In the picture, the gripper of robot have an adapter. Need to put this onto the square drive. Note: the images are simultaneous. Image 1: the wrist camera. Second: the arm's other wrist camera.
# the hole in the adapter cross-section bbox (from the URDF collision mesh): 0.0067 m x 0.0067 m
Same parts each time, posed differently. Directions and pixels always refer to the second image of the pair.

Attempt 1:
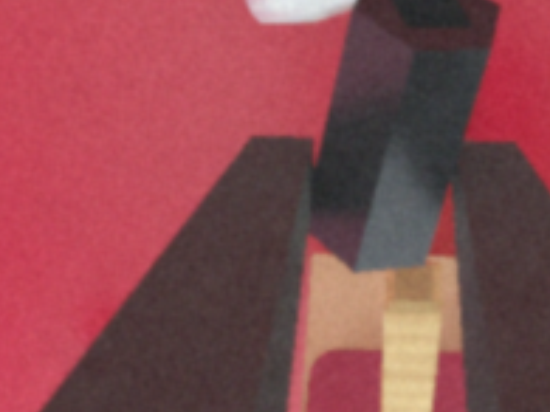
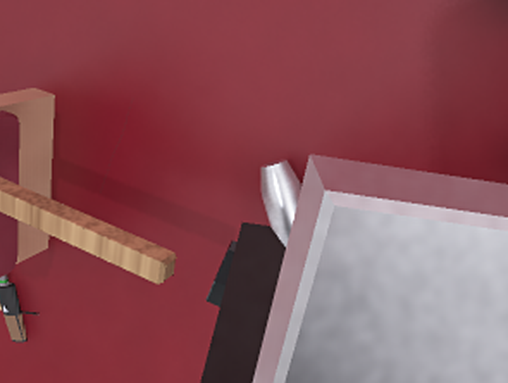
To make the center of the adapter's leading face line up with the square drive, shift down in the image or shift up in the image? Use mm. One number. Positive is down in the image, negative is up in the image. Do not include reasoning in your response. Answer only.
4.5
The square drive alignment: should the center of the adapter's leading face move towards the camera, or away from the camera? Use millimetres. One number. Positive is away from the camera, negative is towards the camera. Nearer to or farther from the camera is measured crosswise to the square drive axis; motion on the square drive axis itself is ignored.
2.2
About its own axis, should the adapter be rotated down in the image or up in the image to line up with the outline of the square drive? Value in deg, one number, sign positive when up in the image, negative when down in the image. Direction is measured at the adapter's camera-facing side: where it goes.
17
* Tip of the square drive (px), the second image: x=169, y=269
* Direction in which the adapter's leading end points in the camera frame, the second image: [-0.92, -0.40, 0.05]

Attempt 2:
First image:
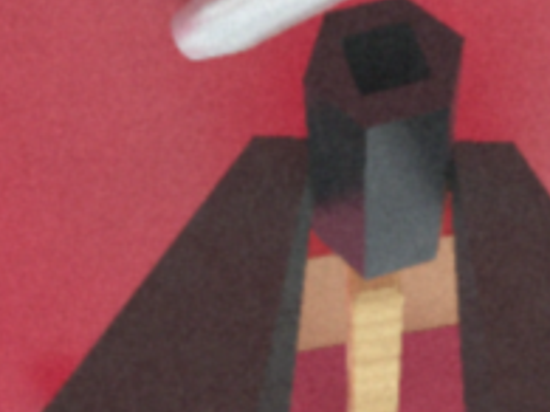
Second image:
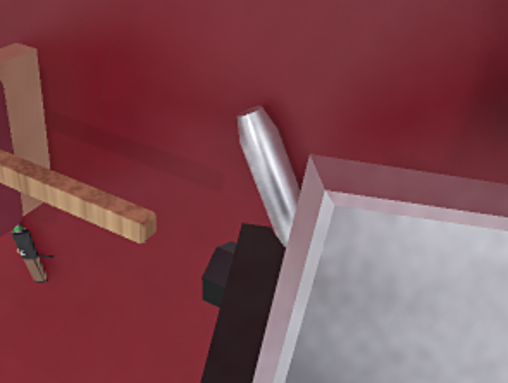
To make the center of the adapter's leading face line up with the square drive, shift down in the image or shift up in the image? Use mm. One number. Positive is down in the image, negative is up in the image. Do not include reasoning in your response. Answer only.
-2.7
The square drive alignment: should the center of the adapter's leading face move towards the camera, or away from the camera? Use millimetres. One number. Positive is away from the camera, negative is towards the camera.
2.8
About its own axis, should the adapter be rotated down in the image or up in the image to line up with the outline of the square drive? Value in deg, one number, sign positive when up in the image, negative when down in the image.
8
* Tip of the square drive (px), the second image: x=150, y=229
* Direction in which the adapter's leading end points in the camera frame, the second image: [-0.86, -0.35, 0.38]
